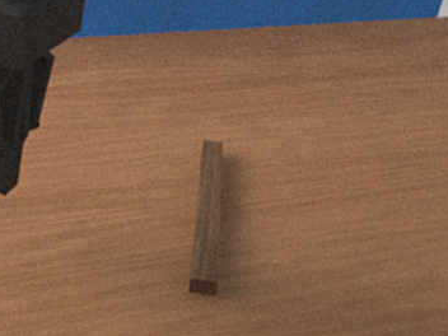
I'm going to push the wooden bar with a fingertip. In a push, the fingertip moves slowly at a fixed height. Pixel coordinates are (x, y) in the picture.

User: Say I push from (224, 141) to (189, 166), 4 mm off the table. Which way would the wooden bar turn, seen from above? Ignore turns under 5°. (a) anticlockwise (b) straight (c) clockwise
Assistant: a

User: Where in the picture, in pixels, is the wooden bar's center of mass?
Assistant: (208, 205)

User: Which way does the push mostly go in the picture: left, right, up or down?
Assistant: left
